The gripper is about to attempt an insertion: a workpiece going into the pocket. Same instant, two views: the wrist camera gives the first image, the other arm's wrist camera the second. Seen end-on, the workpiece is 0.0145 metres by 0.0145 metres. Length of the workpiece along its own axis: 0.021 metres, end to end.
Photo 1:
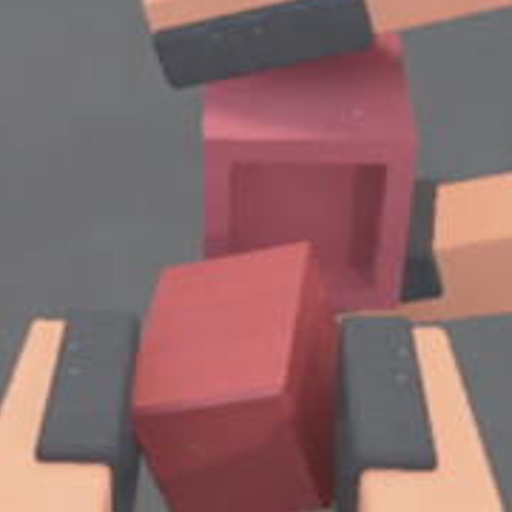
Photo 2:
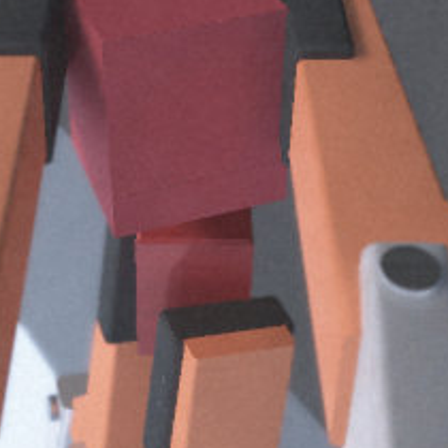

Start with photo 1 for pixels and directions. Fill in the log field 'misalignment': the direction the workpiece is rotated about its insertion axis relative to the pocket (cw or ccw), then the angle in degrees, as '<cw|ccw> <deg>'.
ccw 19
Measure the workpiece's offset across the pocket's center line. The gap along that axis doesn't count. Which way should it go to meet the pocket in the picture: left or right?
Right
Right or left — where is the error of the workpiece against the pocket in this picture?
Left
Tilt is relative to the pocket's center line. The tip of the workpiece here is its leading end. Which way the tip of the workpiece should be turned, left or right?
It should be turned to the left.
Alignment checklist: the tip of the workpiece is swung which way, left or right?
right
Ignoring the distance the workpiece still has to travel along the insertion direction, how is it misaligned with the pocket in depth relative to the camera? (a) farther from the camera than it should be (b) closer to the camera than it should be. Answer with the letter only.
a
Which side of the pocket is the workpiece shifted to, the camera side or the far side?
The far side, 3.7 mm.
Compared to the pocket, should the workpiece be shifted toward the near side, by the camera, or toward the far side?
Toward the near side, 3.7 mm.
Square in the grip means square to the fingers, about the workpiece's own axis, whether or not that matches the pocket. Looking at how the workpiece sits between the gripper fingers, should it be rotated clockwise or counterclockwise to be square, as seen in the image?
Clockwise
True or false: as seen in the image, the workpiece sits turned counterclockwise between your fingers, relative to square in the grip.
True
